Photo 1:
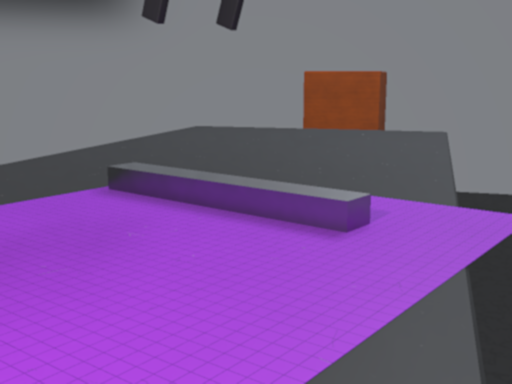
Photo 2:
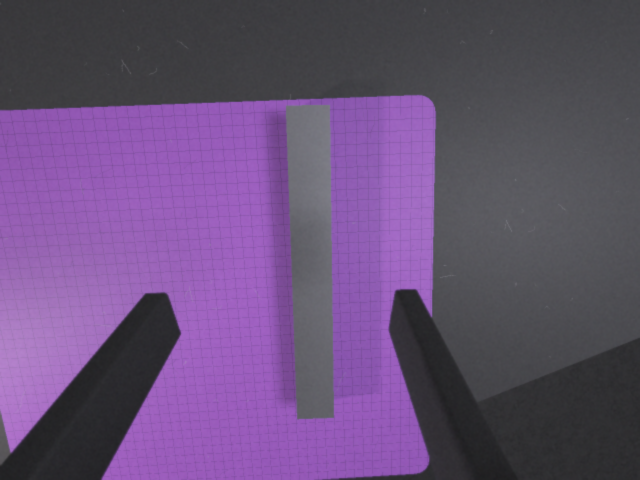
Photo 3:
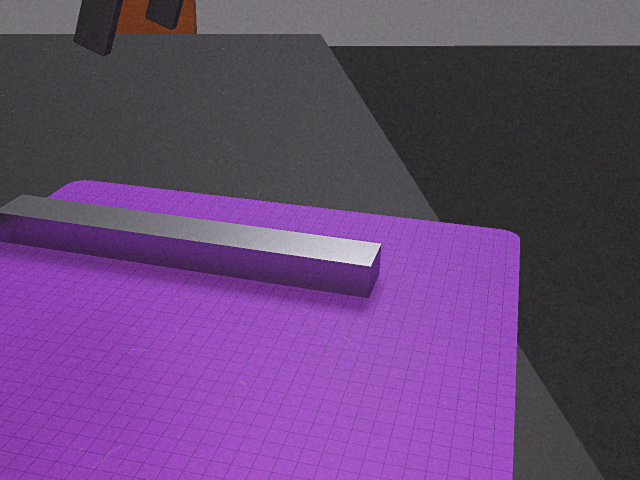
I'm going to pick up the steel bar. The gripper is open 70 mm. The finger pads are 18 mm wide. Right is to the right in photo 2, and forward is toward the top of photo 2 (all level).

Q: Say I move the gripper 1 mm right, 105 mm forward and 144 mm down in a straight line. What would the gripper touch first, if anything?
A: The table
